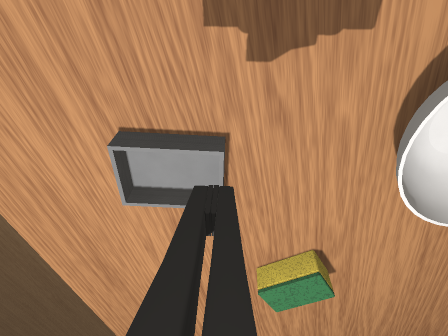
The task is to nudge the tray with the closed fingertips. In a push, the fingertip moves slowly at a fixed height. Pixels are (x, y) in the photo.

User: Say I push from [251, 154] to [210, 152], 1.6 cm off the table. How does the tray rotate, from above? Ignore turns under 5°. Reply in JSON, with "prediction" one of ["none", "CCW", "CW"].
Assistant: {"prediction": "CCW"}
